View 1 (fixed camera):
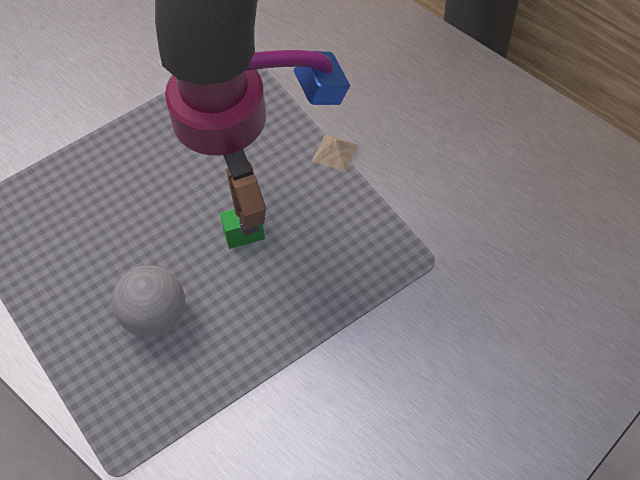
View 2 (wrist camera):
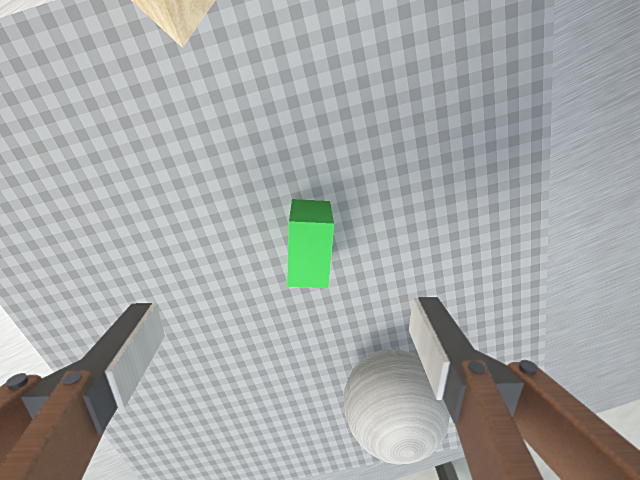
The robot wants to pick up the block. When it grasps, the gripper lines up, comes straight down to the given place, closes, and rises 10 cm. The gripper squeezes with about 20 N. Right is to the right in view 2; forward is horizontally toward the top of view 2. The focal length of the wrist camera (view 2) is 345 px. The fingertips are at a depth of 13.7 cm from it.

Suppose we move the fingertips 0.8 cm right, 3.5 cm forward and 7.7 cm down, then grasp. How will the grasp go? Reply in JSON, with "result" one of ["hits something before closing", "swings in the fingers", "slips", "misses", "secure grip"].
{"result": "misses"}

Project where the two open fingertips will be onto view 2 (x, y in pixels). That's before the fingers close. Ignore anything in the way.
(217, 181) and (394, 179)
